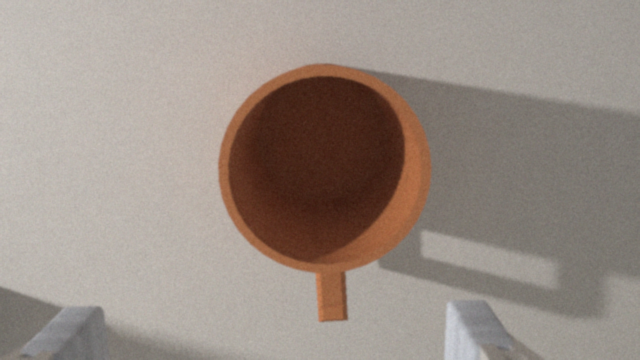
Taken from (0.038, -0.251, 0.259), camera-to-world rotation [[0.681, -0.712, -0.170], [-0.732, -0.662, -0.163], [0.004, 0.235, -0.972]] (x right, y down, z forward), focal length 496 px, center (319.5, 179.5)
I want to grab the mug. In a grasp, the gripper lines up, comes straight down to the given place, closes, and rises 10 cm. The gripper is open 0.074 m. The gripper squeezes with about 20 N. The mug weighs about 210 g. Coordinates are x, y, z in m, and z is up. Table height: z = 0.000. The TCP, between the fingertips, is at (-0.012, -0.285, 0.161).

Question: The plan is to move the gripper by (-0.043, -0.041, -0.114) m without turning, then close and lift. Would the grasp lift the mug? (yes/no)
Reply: no
